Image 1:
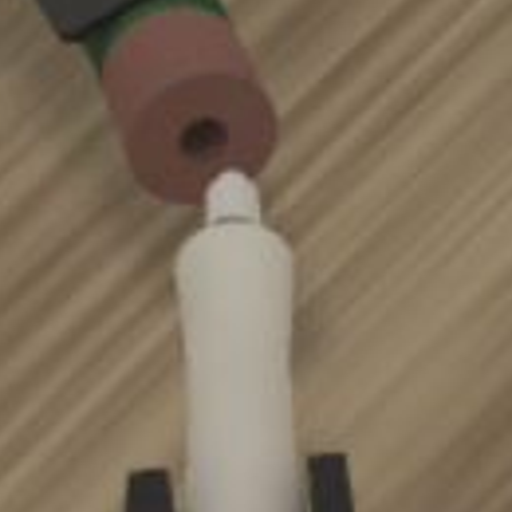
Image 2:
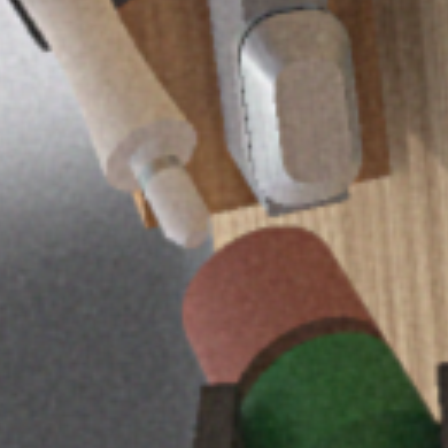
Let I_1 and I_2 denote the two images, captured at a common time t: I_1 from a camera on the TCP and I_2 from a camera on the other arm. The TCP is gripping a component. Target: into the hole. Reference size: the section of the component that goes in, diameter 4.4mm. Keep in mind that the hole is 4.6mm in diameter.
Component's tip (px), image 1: (231, 181)
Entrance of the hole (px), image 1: (203, 140)
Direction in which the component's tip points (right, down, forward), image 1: [-0.02, -0.46, 0.89]
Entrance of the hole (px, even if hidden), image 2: (260, 293)
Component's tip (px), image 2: (196, 239)
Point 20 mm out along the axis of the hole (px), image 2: (187, 158)
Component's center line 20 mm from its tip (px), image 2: (115, 88)
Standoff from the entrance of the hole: 10.3 mm
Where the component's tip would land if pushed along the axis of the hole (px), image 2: (234, 313)
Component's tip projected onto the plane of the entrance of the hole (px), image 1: (202, 114)
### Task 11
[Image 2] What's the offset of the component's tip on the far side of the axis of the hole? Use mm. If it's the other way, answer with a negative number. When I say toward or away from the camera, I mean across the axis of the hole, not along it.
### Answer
0.5
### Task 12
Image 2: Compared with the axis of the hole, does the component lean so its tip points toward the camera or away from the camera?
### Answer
Away
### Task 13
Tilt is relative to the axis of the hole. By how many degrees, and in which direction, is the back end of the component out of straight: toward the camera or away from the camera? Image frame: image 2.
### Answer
14°, toward the camera
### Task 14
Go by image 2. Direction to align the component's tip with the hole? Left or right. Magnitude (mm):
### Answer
Right, 2.7 mm
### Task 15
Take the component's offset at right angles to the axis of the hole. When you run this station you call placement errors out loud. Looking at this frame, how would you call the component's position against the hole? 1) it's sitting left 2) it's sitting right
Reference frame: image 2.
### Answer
1
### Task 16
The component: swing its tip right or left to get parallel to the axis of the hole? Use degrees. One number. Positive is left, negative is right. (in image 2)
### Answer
1
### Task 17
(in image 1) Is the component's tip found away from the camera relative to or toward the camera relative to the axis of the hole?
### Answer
Toward
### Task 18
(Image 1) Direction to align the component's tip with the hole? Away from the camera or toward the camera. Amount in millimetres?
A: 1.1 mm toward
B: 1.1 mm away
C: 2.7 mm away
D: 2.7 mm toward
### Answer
C
